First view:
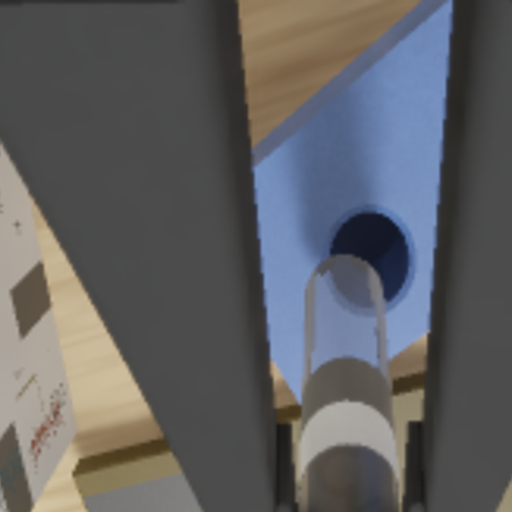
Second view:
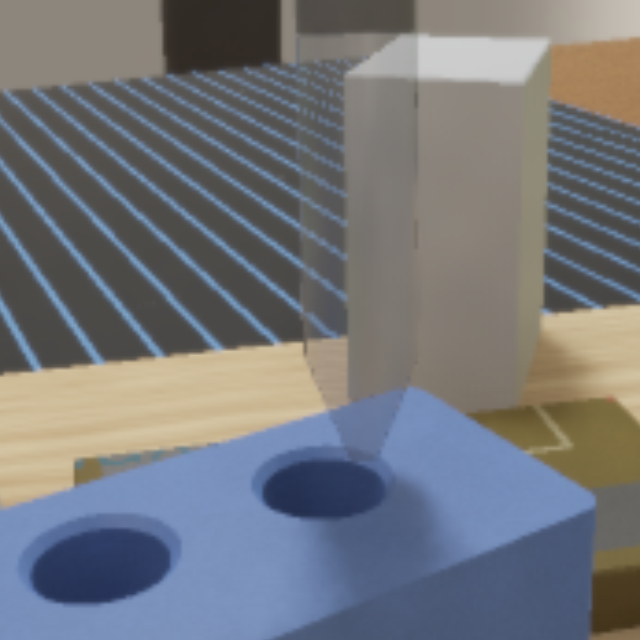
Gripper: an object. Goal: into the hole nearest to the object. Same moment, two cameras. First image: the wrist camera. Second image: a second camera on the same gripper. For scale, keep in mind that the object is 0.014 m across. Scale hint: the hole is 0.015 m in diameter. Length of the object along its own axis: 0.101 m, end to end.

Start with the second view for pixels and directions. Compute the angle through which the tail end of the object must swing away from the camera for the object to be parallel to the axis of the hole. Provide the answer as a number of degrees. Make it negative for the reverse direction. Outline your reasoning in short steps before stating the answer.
If it were straight, the object would be seen about 61° from end-on
It's seen about 72° from end-on
Its tail end leans 72 - 61 = 11° away from the camera, so its tip points towards the camera
=> -11

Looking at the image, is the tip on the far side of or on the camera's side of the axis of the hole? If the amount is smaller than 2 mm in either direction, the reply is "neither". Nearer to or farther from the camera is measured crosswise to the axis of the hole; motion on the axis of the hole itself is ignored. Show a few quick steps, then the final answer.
Tip at (363,457), hole at (323,480)
Gap along the axis ≈ 2.6 mm
Pushed straight in, it lands at (364,477)
Its miss has a component of 2.7 px away from the camera
Scale that way ≈ 4.21 px/mm
Offset = 2.7 / 4.21 = 0.6 mm
=> neither

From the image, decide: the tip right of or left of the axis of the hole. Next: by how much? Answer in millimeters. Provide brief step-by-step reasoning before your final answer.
Tip at (363,457), hole at (323,480)
Gap along the axis ≈ 2.6 mm
Pushed straight in, it lands at (364,477)
Its miss has a component of 40.1 px right
Scale that way ≈ 8.27 px/mm
Offset = 40.1 / 8.27 = 4.8 mm
=> Right, 4.8 mm
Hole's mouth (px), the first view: (369,262)
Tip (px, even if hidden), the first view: (343,270)
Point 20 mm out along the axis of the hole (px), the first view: (371,286)
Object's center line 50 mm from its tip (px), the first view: (346,403)
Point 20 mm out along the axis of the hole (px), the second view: (320,325)
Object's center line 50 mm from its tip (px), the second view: (356,37)
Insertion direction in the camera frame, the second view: [0.01, 0.96, 0.27]
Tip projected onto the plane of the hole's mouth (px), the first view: (343,267)
